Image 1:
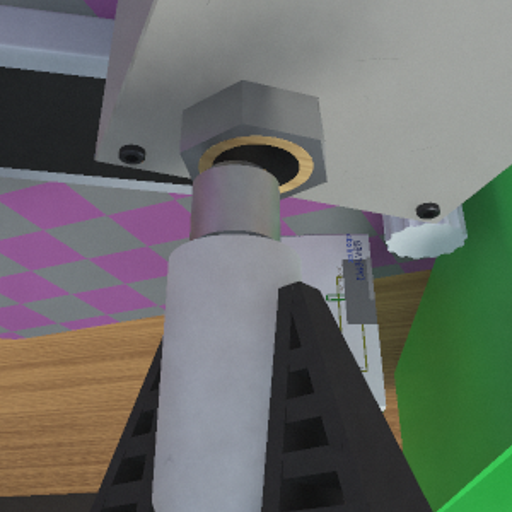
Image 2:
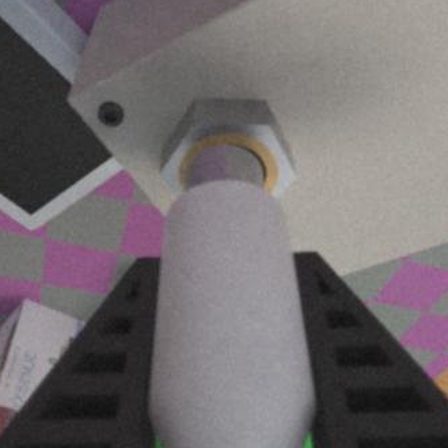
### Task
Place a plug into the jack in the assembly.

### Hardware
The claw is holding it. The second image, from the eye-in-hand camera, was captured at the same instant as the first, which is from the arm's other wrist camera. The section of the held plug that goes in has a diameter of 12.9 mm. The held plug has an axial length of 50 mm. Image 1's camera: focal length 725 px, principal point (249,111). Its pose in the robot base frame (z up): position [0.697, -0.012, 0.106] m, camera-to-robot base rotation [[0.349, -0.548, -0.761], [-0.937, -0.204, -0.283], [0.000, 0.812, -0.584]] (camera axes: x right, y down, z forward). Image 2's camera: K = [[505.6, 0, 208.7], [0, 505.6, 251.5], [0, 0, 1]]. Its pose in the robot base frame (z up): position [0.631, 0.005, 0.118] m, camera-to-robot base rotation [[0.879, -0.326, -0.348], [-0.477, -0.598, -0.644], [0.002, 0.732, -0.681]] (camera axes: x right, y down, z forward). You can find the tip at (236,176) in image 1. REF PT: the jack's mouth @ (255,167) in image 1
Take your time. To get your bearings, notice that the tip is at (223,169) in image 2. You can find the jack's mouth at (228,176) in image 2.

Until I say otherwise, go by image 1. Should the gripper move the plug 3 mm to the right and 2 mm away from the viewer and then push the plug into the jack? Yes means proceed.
Yes. It's already straight, so go ahead.
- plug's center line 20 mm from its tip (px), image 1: (234,305)
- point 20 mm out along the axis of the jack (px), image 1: (256,292)
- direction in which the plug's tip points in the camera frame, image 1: [0.00, -0.81, 0.58]
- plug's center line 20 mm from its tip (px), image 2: (226,258)
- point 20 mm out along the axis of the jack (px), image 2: (231,260)
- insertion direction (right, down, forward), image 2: [0.00, -0.73, 0.68]
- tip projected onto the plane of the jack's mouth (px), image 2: (223,160)
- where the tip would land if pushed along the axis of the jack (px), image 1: (236,161)
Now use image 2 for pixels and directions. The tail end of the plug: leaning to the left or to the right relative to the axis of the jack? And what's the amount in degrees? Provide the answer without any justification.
0.0°
